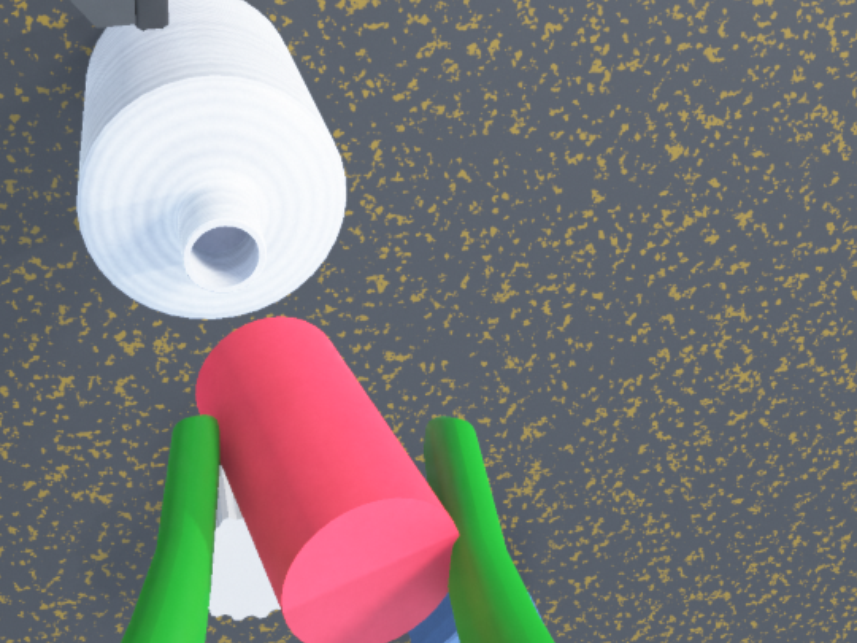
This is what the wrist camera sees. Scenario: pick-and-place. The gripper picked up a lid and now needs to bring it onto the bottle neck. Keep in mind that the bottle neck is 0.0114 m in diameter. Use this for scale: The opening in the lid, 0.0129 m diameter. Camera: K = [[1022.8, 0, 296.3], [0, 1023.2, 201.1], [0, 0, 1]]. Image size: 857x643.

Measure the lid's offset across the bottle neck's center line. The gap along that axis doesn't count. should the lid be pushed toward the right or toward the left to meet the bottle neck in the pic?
toward the left
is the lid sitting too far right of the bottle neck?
yes
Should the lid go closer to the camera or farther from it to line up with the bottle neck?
Closer
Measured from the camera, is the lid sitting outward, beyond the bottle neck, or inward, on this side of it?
Outward
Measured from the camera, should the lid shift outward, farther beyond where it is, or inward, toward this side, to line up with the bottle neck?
Inward
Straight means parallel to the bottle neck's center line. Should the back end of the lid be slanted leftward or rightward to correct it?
It should be slanted leftward.
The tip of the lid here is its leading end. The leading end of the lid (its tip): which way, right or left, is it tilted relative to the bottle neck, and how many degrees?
Left, 10°
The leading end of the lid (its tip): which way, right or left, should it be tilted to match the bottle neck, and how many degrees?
Right, 10°
